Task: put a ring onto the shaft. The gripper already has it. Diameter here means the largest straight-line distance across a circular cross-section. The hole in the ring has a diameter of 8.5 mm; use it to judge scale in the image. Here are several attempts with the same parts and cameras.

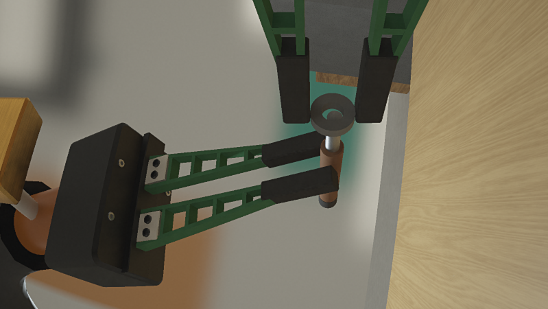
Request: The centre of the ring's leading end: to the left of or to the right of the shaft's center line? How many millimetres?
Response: 1.0 mm left

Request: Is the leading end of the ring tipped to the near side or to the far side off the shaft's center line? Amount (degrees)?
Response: 0°

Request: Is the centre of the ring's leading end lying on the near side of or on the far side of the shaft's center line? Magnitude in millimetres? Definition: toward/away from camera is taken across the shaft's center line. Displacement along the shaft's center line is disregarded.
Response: 3.5 mm to the near side

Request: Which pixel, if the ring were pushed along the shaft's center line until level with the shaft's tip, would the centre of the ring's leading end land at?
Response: [331, 124]

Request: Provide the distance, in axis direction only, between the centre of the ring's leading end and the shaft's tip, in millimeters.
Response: 4.7

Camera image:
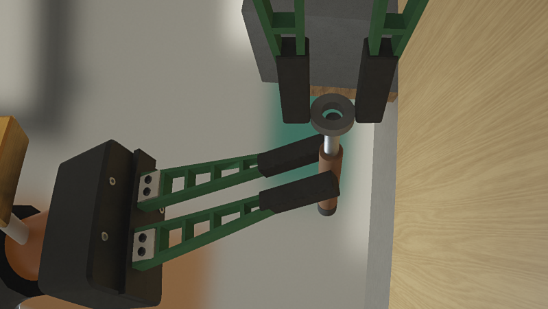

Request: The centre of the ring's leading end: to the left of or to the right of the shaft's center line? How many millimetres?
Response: 0.5 mm left

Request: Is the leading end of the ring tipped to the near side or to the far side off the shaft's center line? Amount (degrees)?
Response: 0°

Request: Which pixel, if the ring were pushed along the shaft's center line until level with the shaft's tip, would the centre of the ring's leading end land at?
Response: [332, 118]

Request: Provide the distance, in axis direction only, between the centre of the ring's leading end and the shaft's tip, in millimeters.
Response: 0.5

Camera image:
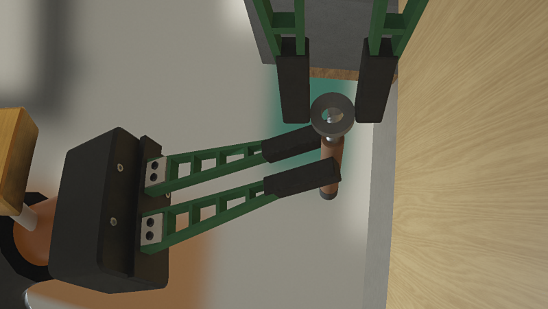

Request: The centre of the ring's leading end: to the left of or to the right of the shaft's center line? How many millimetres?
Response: 0.9 mm left

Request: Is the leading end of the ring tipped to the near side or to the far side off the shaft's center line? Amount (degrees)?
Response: 10° to the far side

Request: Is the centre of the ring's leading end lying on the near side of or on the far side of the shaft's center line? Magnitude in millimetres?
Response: 6.8 mm to the near side

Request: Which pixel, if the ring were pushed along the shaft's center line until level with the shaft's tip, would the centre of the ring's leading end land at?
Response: [332, 122]

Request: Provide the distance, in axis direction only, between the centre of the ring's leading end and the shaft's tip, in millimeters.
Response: 4.0

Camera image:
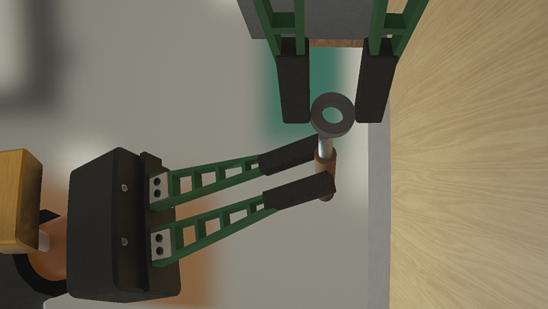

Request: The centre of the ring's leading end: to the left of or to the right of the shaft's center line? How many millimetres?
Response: 2.3 mm right

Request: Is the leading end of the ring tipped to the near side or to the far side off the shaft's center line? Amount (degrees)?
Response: 5° to the far side

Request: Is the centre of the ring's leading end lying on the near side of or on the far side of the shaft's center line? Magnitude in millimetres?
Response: 0.7 mm to the near side

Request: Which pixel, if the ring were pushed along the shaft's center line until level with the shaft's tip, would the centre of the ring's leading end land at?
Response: [331, 133]

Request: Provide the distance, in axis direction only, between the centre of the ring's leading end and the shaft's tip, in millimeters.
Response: 15.1

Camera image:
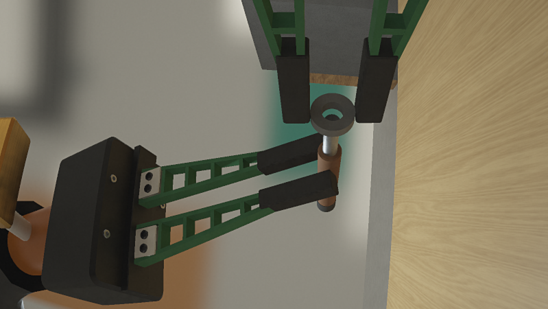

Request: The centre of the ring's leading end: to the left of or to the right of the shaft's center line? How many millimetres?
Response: 0.0 mm

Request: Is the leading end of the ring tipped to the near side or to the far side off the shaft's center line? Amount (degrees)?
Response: 0°

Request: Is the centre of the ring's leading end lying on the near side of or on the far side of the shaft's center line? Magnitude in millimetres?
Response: 0.0 mm

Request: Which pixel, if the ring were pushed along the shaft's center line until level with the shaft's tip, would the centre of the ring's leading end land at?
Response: [332, 121]

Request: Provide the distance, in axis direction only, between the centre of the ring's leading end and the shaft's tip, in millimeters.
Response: 2.1

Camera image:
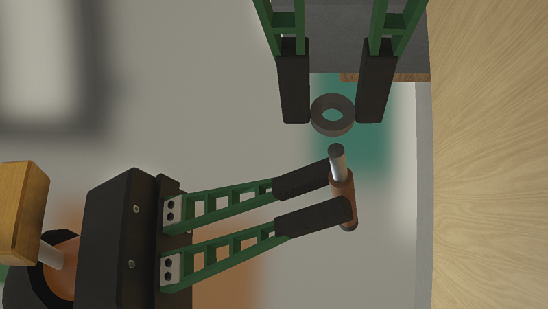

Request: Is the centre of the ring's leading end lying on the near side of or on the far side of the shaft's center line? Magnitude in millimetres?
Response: 12.5 mm to the far side

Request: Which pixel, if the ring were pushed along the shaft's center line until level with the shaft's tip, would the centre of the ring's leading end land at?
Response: [332, 121]

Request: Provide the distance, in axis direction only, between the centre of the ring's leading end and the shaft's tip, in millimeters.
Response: 2.7

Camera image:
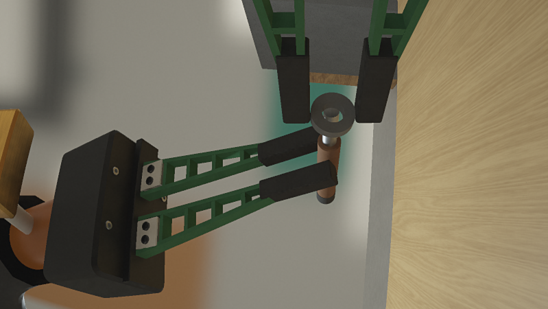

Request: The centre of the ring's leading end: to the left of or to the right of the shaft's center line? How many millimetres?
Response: 0.3 mm right

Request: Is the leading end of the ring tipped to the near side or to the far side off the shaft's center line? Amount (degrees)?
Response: 6° to the far side

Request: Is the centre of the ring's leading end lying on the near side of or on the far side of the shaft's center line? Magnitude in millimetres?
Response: 5.0 mm to the near side

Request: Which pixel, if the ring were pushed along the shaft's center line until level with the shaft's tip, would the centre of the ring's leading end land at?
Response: [331, 121]

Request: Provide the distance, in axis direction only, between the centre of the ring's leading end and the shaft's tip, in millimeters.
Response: 2.8

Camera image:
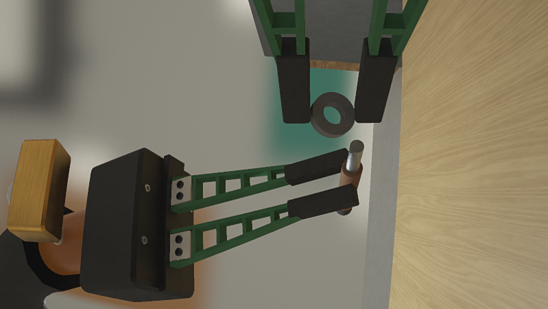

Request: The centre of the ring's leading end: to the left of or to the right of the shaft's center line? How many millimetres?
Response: 12.6 mm left

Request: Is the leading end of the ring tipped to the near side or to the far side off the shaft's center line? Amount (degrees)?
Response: 8° to the far side

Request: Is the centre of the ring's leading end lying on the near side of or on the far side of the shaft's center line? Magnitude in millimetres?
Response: 2.6 mm to the near side

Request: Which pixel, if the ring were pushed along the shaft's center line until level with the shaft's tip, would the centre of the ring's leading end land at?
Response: [328, 147]

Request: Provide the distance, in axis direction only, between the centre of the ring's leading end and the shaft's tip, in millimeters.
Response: 26.2
